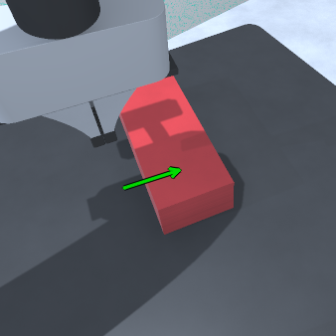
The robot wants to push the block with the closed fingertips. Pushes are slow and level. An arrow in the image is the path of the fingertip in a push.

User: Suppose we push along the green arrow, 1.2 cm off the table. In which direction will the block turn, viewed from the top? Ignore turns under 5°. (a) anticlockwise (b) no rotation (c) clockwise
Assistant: a
